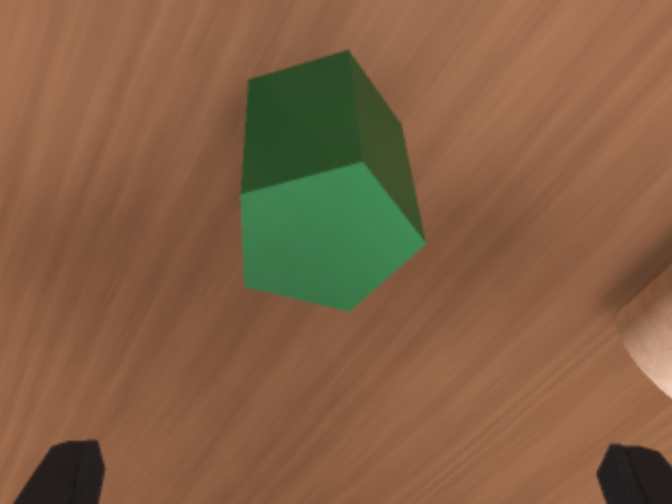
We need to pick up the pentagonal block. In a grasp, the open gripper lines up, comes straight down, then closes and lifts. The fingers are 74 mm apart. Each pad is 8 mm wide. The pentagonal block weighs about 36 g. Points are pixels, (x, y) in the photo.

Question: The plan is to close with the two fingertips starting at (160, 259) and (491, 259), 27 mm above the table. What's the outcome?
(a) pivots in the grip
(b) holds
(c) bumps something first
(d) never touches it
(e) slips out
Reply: e
